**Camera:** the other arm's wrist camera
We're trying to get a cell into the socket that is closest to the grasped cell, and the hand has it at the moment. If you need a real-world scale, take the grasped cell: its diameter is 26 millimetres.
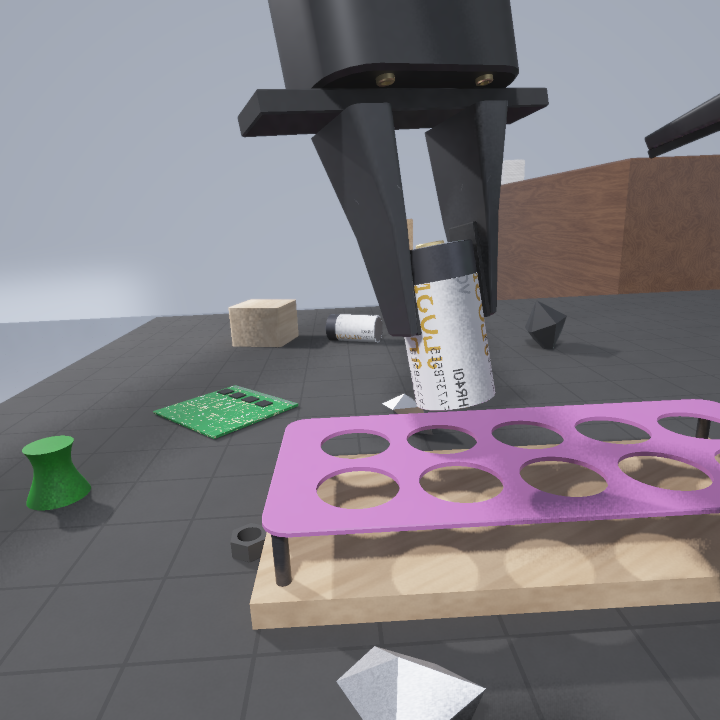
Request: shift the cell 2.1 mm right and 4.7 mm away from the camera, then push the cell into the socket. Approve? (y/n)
No. That move goes the wrong way. Swing the cell's top 10 degrees right and 5 degrees towards the camera, pivoting on its bottom. Move the cell 2.1 mm right and 4.7 mm towards the camera. Then push it straight in.
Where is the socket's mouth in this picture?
(460, 480)
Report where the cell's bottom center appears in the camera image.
(455, 399)
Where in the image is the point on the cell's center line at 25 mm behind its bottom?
(443, 324)
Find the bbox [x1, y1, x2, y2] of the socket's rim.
[418, 461, 503, 503]
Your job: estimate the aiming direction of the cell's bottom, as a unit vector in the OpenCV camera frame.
[0.19, 0.97, 0.16]
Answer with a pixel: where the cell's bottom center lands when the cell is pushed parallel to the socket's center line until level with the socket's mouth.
(454, 473)
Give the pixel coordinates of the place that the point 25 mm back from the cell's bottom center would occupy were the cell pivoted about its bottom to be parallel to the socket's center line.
(456, 324)
